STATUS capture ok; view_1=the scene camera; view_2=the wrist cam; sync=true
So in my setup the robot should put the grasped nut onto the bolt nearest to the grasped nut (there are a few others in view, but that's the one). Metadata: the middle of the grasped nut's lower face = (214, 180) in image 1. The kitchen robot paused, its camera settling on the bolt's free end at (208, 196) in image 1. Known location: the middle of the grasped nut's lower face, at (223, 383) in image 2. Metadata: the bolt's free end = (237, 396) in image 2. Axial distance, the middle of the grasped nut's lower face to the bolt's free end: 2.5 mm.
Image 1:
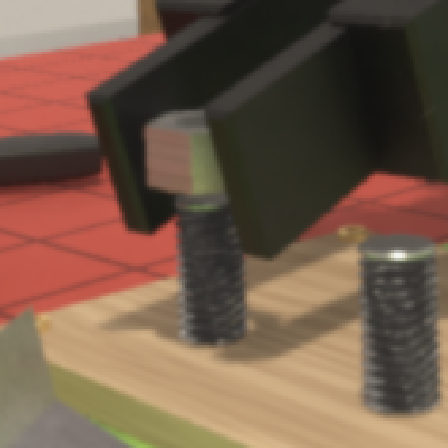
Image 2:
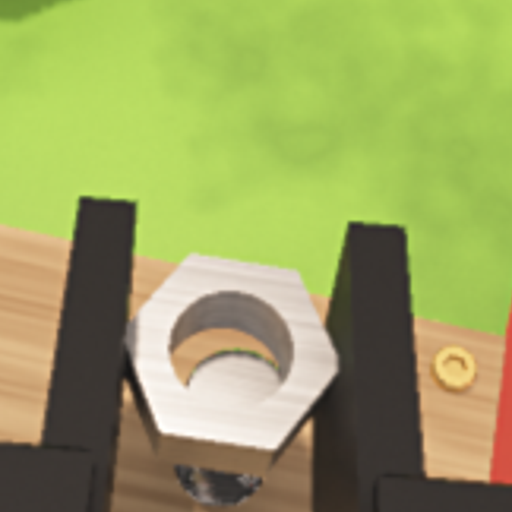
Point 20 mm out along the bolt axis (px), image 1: (201, 54)
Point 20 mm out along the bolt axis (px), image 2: (260, 310)
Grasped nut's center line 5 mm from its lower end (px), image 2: (227, 363)
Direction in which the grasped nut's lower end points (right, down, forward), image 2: [-0.09, 0.43, 0.90]
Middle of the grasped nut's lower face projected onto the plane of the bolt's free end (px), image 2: (221, 392)
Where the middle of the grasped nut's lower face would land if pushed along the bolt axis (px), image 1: (214, 198)
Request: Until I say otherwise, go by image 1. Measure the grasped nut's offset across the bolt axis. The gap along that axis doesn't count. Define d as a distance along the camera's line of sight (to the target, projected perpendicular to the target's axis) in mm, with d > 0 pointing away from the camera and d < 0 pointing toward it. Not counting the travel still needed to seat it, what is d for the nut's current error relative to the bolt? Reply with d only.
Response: -1
